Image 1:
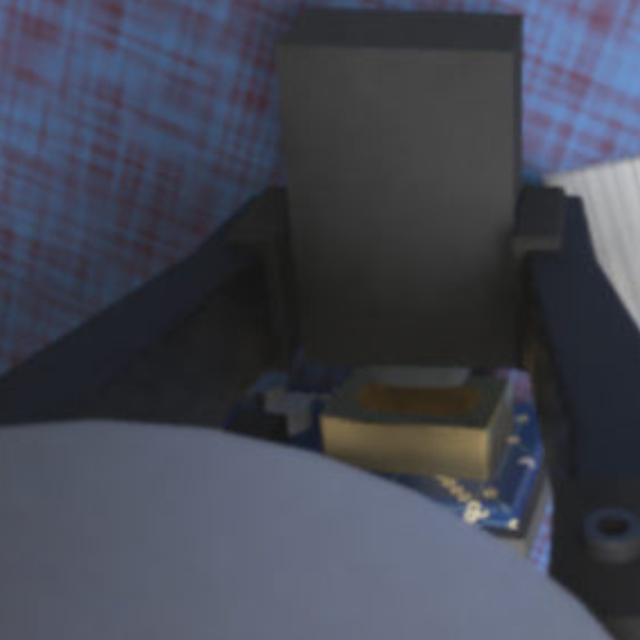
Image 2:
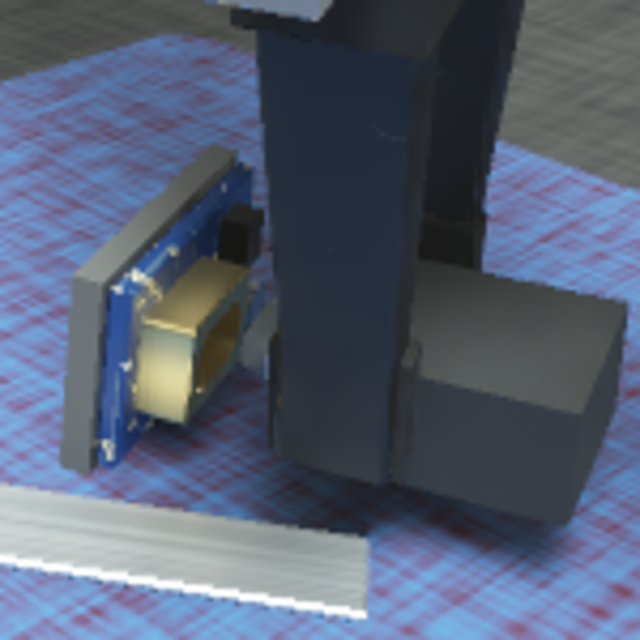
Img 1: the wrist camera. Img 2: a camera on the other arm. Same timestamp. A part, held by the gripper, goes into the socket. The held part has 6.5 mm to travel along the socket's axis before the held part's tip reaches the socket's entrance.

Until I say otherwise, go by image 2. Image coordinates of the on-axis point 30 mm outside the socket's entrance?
(408, 395)
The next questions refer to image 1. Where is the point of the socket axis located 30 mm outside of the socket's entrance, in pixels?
(405, 210)
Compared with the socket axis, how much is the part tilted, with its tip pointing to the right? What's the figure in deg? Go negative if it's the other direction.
-1
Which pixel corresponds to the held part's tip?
(420, 376)
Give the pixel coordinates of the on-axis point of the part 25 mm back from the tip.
(414, 217)
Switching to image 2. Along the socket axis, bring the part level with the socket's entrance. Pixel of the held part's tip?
(216, 321)
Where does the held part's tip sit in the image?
(257, 332)
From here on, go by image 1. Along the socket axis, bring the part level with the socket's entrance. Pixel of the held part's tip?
(423, 415)
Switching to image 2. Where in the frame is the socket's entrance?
(219, 345)
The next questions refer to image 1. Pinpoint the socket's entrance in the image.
(418, 396)
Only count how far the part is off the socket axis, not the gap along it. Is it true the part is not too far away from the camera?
Yes
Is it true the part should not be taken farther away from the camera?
No
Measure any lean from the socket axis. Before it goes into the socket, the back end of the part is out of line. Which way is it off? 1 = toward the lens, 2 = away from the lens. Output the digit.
1
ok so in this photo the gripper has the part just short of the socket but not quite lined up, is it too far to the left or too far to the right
too far to the right
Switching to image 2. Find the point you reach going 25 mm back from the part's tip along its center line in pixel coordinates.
(417, 370)
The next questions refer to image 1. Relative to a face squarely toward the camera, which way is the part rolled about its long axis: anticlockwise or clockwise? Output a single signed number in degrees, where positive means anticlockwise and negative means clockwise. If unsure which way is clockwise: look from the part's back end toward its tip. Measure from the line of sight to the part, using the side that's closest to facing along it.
-9
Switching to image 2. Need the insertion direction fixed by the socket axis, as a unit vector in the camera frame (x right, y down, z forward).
[-0.89, -0.22, 0.40]
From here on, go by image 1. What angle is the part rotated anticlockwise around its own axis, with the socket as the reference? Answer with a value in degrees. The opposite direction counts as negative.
9
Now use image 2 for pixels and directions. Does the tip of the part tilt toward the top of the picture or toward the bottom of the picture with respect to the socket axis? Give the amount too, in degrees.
1° down
